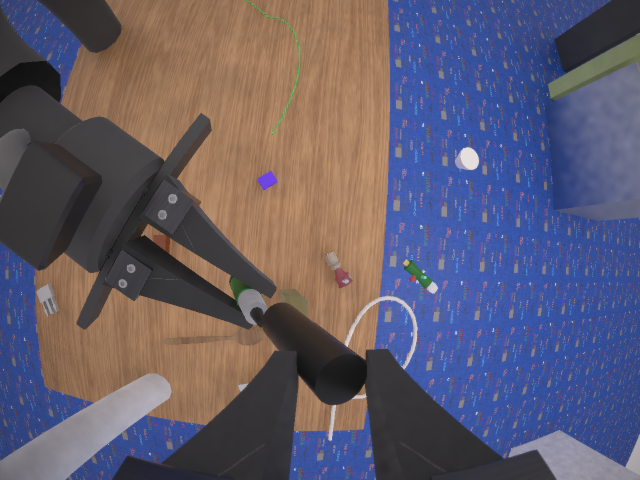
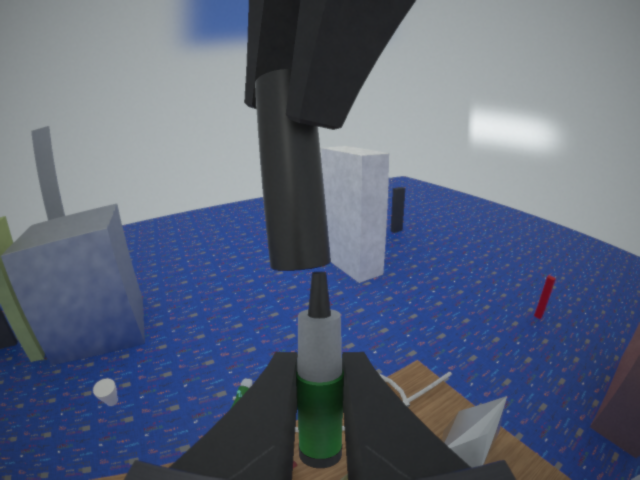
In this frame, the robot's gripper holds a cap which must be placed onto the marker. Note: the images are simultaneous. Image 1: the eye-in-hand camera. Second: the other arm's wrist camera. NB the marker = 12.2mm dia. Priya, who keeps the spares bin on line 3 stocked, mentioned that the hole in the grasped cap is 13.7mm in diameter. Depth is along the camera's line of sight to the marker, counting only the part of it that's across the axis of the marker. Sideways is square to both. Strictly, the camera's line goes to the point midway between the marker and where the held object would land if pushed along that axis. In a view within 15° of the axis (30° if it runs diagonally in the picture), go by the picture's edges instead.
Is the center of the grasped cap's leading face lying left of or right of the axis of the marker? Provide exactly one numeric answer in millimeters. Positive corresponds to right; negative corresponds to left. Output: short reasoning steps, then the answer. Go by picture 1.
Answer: Leading end at (280, 321), marker at (261, 323)
Gap along the axis ≈ 0.9 mm
Pushed straight on, it lands at (279, 320)
Its miss has a component of 17.2 px right
Scale that way ≈ 2.4 px/mm
Offset = 17.2 / 2.4 = 7.2 mm
Final answer: 7.2

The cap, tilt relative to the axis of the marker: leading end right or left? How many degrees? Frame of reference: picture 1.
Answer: 5° left

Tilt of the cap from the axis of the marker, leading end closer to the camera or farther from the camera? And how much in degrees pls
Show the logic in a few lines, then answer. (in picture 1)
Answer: If it were straight, the cap would be seen about 28° from end-on
It's seen about 27° from end-on
Its rear end leans 28 - 27 = 1° closer to the camera, so its leading end points farther from the camera
Final answer: 1° farther
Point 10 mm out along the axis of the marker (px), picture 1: (267, 334)
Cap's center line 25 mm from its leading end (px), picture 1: (304, 344)
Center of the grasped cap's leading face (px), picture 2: (300, 265)
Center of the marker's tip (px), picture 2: (319, 272)
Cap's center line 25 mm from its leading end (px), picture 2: (291, 172)
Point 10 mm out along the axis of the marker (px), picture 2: (318, 232)
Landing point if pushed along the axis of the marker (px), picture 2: (300, 268)

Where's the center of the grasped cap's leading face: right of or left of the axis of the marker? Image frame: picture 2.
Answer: Left

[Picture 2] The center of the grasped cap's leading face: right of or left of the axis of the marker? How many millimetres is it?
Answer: 4.7 mm left

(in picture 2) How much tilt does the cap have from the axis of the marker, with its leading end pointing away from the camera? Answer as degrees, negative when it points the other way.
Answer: -1
